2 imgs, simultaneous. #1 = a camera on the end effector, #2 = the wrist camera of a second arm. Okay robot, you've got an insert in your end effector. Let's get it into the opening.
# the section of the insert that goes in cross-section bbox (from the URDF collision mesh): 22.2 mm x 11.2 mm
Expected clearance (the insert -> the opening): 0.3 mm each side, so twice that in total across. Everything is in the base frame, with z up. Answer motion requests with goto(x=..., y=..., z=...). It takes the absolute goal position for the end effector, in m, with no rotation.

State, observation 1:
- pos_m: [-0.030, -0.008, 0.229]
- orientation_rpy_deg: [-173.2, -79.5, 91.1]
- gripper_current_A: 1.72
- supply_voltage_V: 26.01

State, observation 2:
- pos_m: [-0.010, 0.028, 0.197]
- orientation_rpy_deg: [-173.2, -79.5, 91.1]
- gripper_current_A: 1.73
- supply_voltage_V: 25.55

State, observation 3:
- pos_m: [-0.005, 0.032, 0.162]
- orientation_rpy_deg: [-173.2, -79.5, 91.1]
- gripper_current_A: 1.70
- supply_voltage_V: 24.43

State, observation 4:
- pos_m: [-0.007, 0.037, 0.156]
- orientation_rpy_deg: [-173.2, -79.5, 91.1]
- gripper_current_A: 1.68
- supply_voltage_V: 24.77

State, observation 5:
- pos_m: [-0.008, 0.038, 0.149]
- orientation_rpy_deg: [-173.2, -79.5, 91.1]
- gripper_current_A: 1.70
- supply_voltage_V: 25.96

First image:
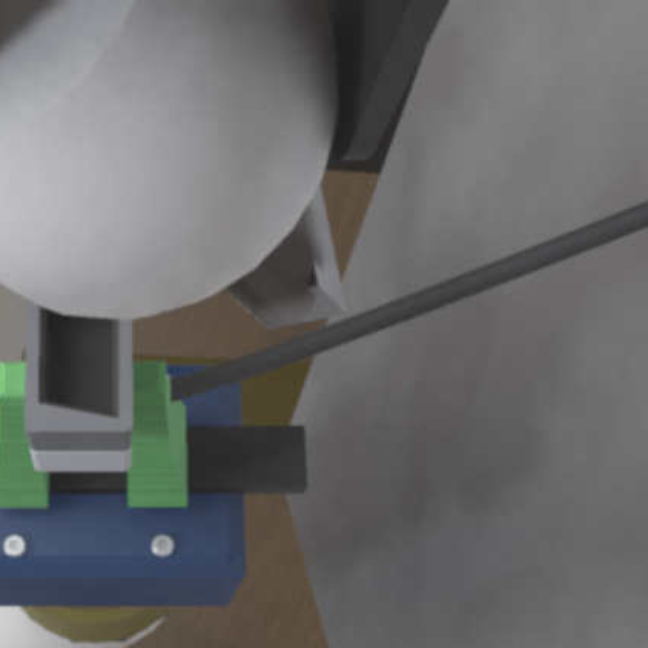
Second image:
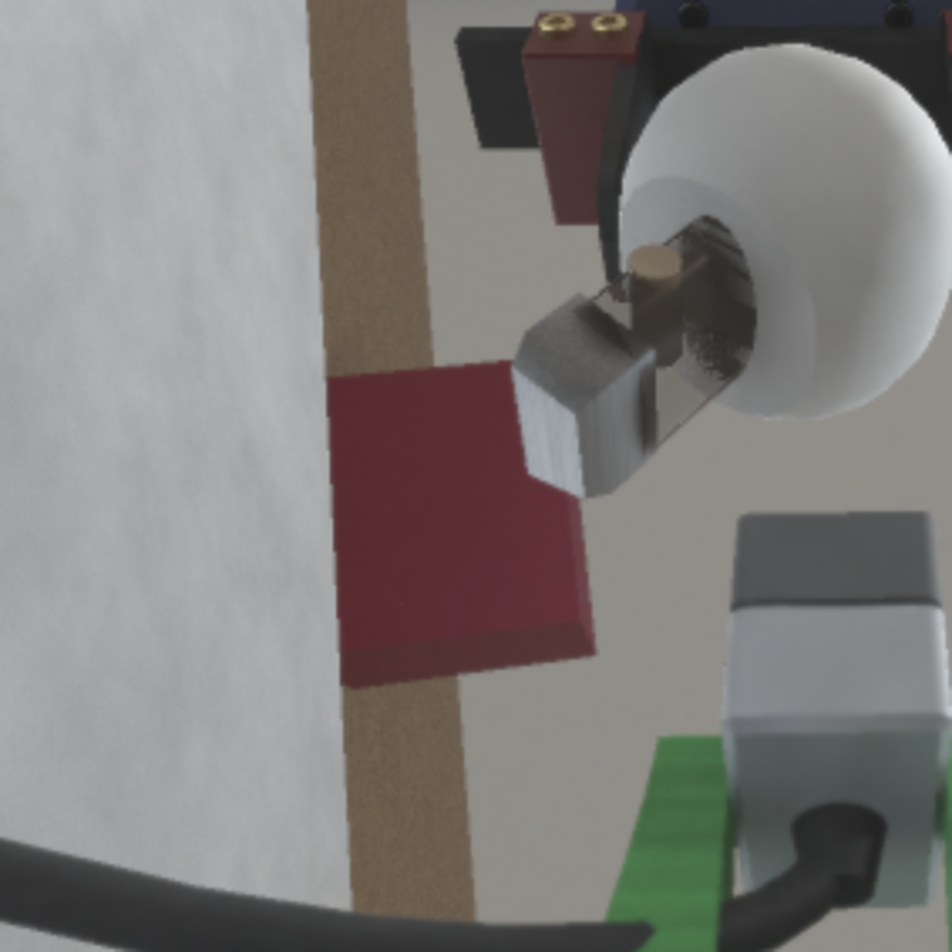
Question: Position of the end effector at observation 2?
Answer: [-0.010, 0.028, 0.197]
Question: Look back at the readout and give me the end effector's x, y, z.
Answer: [-0.008, 0.038, 0.149]
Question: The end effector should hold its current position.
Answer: goto(x=-0.008, y=0.038, z=0.149)
